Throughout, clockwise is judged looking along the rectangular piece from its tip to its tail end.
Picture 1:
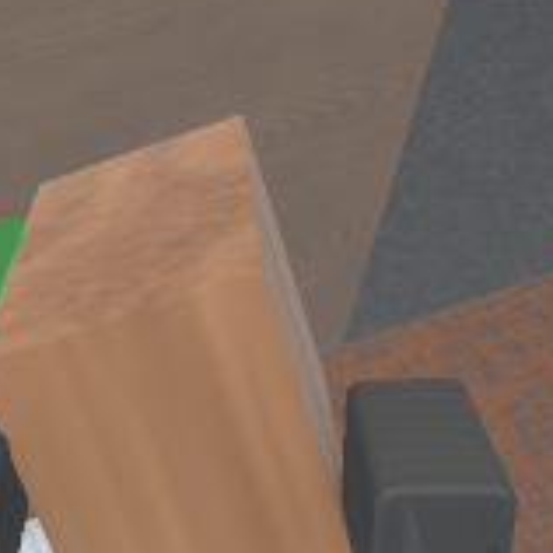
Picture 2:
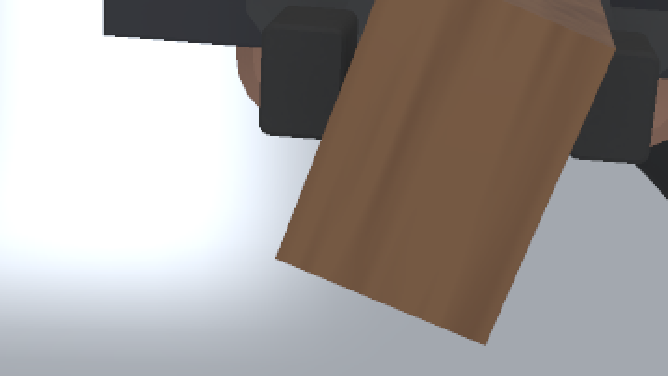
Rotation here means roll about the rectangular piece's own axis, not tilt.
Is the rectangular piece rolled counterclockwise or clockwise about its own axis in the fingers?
Clockwise
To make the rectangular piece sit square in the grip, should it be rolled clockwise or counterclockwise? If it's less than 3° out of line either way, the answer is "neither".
Counterclockwise
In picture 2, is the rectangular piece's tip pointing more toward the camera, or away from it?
Toward
